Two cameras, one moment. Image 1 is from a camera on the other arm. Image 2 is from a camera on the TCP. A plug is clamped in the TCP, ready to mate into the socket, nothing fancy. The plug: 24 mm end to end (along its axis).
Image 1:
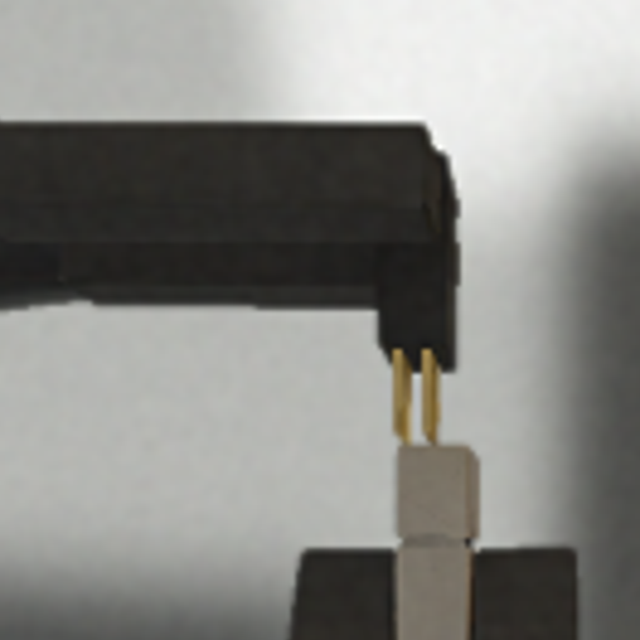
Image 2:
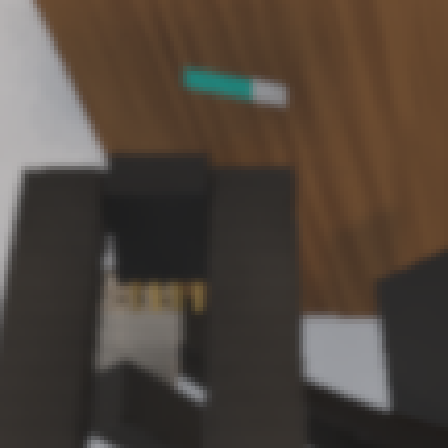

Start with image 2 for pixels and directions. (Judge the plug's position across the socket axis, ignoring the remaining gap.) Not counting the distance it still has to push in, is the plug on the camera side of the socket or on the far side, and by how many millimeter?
On the camera side, 1.9 mm.

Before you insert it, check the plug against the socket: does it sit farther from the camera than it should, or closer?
Closer

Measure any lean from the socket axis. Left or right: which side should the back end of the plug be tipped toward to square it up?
Right

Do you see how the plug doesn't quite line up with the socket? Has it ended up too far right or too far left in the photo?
It's ended up too far right.

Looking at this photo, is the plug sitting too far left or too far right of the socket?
It's sitting too far right.
